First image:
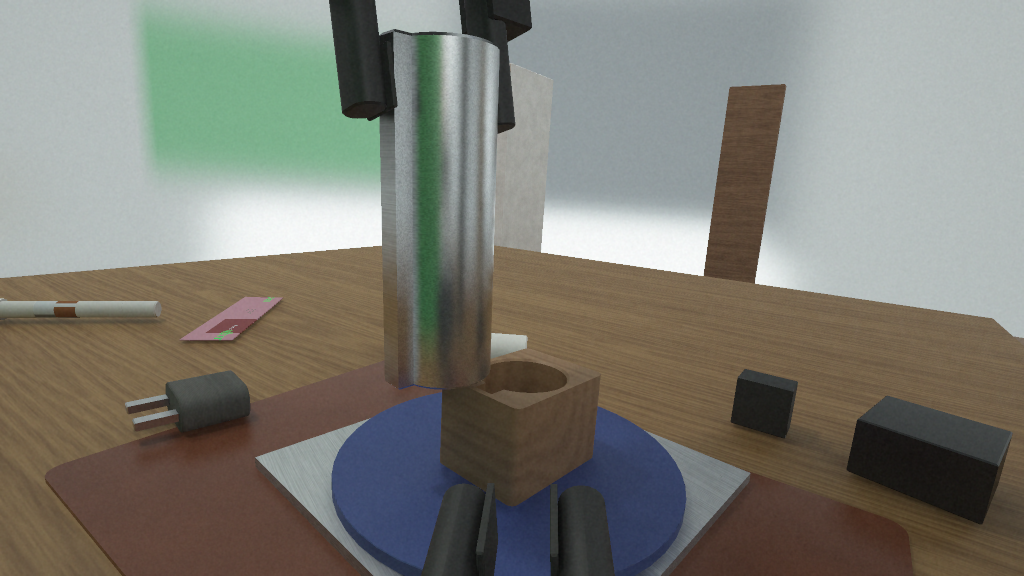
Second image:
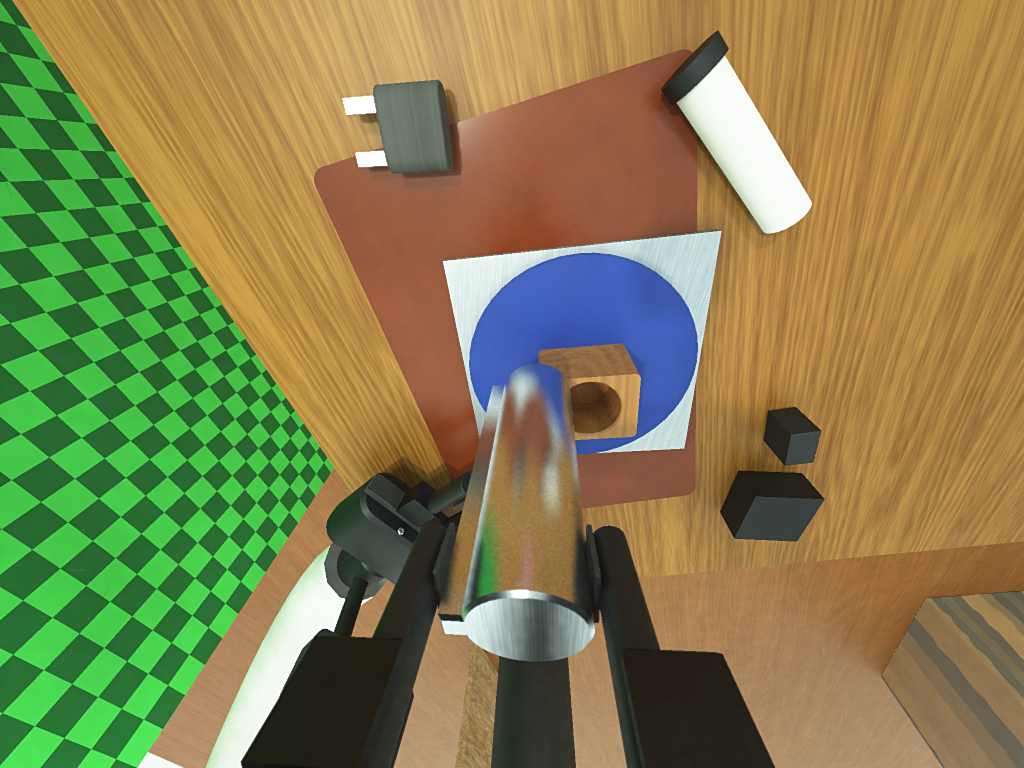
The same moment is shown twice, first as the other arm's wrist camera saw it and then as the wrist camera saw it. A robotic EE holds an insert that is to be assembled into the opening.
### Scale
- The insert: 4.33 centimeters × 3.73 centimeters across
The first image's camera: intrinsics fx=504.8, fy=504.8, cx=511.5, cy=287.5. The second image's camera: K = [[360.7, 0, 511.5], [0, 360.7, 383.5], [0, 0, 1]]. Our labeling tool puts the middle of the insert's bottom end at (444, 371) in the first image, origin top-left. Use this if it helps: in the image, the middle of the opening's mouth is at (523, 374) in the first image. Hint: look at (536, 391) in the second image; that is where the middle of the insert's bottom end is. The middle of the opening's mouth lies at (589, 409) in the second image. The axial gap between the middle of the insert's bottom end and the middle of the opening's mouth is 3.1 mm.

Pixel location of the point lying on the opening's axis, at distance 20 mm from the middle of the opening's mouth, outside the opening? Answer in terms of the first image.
(526, 329)
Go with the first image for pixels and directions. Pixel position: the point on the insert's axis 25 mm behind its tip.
(445, 312)
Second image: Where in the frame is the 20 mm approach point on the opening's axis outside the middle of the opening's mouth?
(594, 431)
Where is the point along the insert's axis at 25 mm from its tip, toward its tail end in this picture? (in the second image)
(535, 418)
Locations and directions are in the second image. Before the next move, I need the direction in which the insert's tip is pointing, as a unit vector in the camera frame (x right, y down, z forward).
[0.08, -0.52, 0.85]
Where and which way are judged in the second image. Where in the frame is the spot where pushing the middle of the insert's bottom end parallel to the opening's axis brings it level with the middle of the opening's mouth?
(536, 388)
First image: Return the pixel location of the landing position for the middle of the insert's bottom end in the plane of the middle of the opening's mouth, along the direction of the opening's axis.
(444, 378)
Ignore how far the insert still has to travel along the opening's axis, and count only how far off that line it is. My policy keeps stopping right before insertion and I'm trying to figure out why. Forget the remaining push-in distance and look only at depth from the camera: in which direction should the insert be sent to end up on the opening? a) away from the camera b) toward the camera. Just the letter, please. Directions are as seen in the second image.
a
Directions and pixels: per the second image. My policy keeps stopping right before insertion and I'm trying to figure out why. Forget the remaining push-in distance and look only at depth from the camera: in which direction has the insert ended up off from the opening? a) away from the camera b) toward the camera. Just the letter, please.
b
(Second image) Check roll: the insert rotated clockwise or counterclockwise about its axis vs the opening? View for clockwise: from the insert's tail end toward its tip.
clockwise
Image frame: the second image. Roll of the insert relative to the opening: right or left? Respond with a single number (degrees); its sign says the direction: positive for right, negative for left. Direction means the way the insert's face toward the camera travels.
3
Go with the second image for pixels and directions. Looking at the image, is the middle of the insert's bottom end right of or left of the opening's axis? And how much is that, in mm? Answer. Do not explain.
28.6 mm left
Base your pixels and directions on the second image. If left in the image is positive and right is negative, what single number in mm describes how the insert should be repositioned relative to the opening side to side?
-28.6 mm
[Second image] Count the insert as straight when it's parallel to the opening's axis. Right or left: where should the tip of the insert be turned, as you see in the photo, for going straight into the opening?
left
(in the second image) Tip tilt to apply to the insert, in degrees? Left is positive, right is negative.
+2°
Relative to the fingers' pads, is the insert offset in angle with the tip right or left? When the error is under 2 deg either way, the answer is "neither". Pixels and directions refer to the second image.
neither
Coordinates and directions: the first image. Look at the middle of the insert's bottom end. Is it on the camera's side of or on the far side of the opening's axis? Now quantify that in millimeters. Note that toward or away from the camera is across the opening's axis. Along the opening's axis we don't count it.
9.0 mm to the camera's side
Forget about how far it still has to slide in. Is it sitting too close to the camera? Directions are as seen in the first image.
Yes
